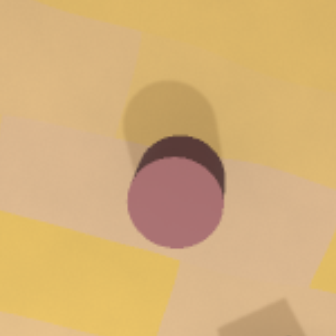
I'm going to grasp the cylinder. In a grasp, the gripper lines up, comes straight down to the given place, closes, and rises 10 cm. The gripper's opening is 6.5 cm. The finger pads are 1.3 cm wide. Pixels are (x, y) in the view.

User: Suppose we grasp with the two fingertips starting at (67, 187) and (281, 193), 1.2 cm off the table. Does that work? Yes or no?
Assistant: Yes
